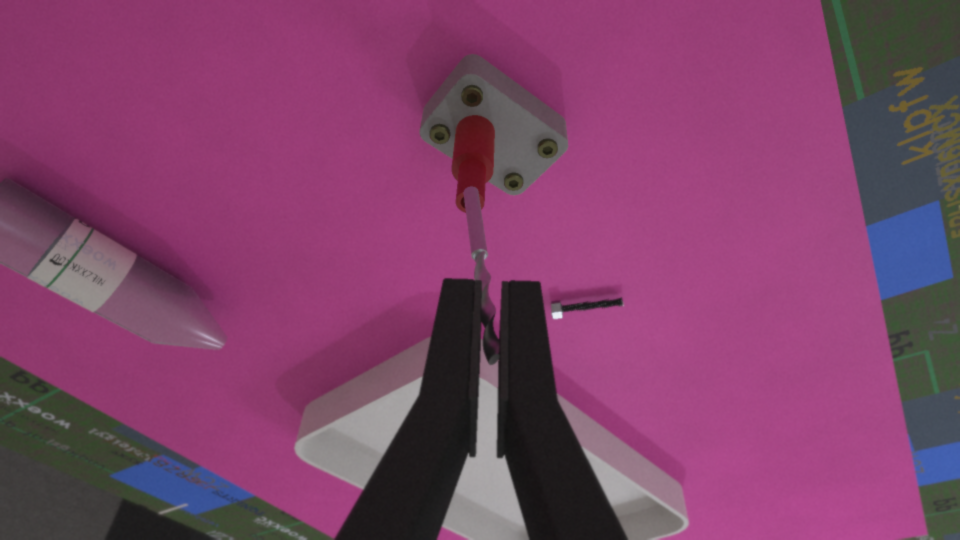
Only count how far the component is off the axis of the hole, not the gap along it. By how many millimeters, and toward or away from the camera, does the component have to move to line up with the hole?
5.3 mm away from the camera.
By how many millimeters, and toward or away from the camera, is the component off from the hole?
5.3 mm toward the camera.
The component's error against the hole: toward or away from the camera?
Toward
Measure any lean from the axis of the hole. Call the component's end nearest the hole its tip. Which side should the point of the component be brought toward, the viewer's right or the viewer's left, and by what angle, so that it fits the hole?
The viewer's right, 8°
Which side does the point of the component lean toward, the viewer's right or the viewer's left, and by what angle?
The viewer's left, 8°
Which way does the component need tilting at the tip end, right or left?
Right
